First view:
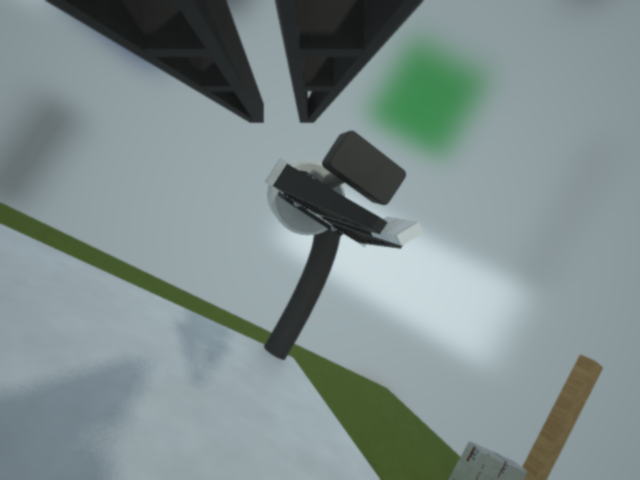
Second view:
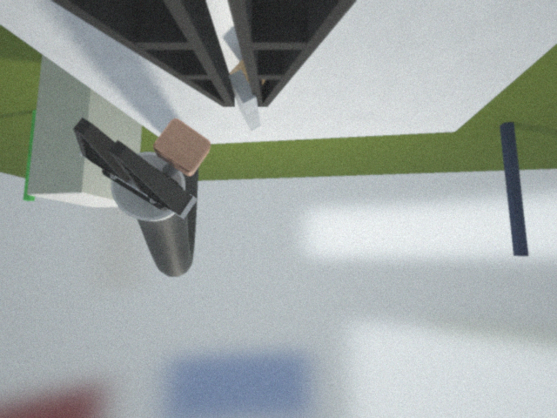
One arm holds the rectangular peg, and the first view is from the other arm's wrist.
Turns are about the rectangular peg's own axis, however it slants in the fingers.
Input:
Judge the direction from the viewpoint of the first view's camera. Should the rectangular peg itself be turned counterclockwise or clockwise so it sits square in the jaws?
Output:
Counterclockwise
